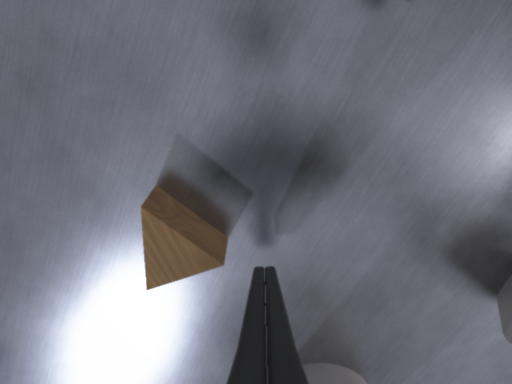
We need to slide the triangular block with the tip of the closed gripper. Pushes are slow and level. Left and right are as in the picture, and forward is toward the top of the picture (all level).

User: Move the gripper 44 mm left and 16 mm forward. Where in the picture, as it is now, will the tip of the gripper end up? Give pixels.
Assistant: [174, 247]

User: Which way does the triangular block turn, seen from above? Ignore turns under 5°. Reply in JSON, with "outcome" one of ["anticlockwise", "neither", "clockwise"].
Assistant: {"outcome": "anticlockwise"}
